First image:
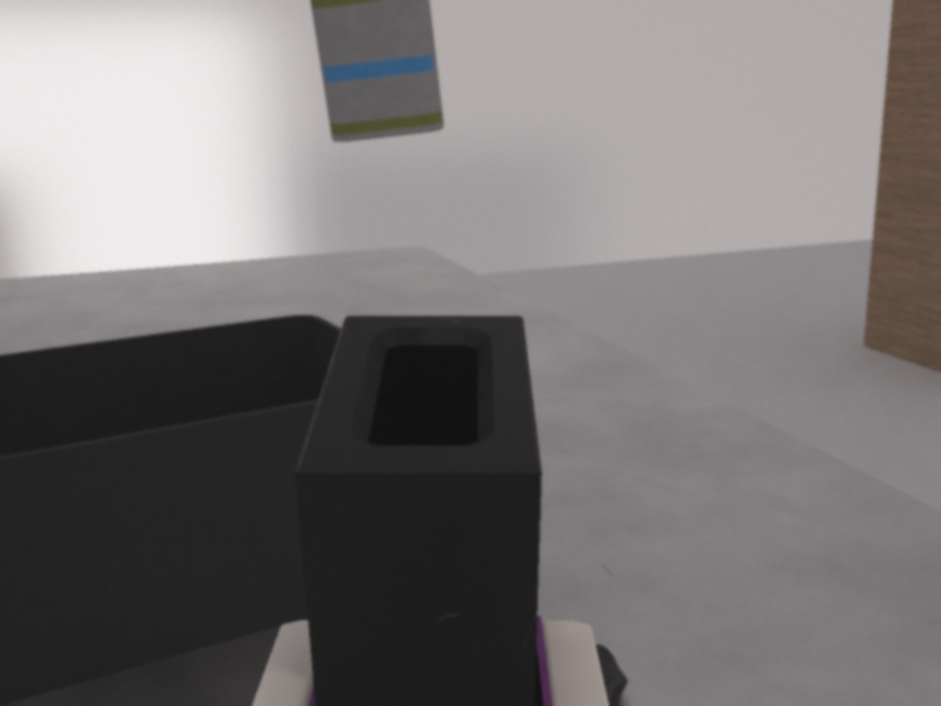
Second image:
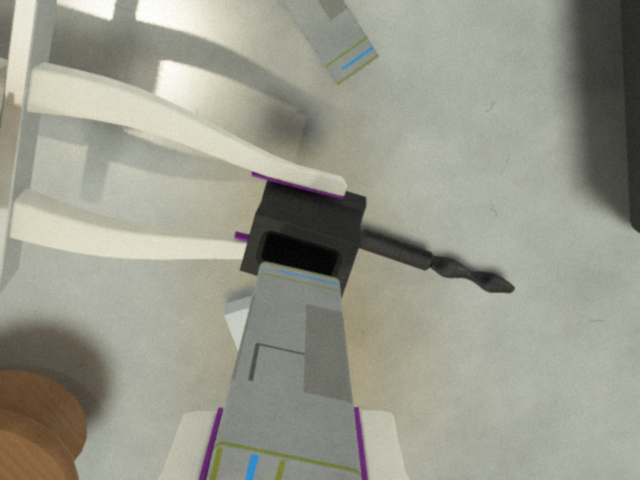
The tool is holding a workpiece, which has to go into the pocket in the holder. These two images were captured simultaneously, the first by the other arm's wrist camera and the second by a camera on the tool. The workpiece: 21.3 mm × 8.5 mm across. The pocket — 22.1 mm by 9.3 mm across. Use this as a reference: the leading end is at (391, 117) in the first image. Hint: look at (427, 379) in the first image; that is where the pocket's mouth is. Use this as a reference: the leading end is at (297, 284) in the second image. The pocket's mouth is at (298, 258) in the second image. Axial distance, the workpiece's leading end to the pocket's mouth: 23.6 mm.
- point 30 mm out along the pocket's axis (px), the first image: (420, 38)
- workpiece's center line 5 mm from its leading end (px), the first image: (383, 55)
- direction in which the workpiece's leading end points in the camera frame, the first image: [0.10, 0.92, 0.37]
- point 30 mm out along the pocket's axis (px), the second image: (287, 302)
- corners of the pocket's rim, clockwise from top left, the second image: (267, 233), (339, 255), (329, 282), (259, 261)
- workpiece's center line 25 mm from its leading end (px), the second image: (294, 321)
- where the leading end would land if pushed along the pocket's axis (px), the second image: (305, 251)
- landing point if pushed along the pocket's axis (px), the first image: (400, 373)
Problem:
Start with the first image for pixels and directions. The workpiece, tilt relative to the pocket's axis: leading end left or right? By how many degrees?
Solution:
6 deg right
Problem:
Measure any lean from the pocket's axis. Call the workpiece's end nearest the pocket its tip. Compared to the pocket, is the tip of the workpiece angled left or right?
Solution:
Right.
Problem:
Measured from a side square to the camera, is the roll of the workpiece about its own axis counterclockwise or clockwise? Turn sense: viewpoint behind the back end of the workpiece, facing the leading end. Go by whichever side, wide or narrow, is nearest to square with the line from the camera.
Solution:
clockwise
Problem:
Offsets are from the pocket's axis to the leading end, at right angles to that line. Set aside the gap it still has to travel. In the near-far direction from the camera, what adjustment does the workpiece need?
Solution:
Move it nearer the camera.
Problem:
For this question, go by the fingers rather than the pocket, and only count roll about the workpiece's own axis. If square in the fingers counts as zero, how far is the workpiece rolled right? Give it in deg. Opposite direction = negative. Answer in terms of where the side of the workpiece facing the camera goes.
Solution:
-14
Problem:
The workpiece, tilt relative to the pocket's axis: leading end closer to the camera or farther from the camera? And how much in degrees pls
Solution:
3 deg closer
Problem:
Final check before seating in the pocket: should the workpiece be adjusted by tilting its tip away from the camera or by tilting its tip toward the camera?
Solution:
It should be adjusted by tilting its tip 3° away from the camera.
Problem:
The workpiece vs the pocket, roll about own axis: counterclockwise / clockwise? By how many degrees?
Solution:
3 deg counterclockwise
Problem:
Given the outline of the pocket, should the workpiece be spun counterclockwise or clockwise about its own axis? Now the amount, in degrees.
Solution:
3 deg clockwise
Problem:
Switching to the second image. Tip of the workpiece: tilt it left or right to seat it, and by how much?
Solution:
Right by 3°
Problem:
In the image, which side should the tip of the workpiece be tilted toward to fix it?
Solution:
Right
